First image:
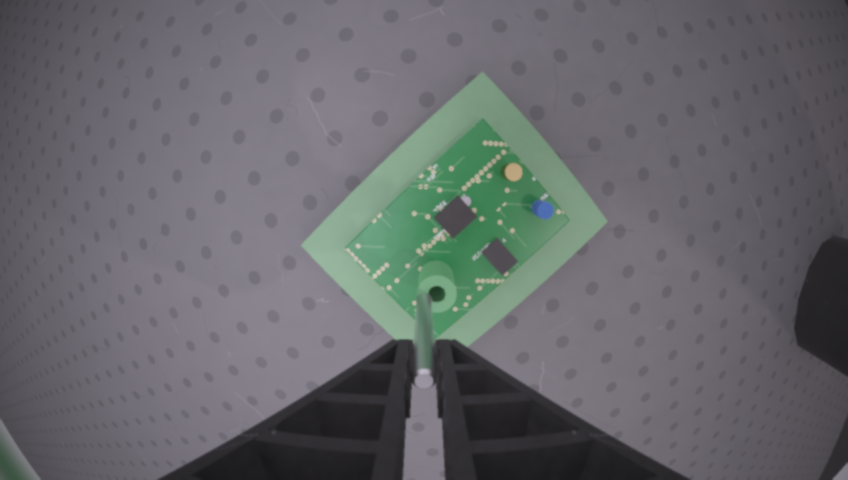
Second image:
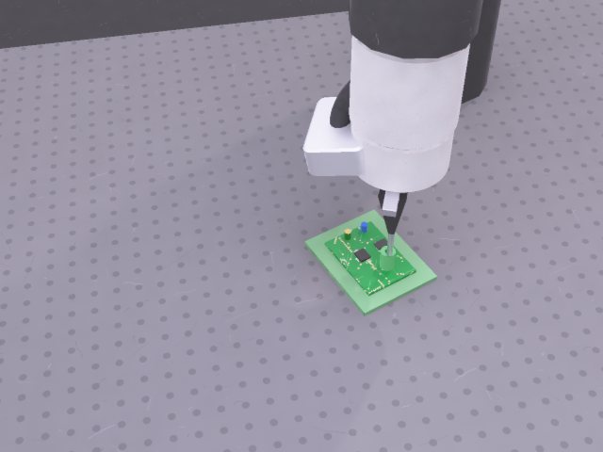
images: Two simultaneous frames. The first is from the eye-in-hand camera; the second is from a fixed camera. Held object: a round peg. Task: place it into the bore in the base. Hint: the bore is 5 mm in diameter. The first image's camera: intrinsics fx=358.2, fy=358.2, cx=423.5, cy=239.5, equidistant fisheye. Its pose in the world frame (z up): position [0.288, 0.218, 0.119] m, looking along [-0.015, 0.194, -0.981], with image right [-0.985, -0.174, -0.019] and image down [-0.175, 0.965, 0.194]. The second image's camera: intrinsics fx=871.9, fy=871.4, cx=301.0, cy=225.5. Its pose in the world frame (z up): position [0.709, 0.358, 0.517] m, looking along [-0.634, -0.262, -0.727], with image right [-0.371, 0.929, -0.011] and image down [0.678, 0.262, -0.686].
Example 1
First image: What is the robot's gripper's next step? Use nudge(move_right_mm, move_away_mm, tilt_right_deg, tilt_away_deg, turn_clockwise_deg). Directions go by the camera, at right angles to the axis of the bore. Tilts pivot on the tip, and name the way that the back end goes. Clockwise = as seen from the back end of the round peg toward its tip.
nudge(3.6, -1.4, -1, 0, 0)
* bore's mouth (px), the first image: (436, 294)
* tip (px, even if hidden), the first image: (423, 299)
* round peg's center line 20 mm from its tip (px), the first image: (423, 329)
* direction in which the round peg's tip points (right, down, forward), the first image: [0.00, -0.19, 0.98]
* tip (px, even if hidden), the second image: (389, 254)
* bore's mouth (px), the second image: (388, 251)
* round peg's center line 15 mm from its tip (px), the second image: (390, 240)
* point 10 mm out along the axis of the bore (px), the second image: (388, 242)
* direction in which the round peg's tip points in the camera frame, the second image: [0.01, 0.70, 0.71]
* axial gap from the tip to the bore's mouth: 0 mm
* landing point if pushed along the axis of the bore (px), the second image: (389, 254)
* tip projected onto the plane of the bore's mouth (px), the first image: (424, 298)
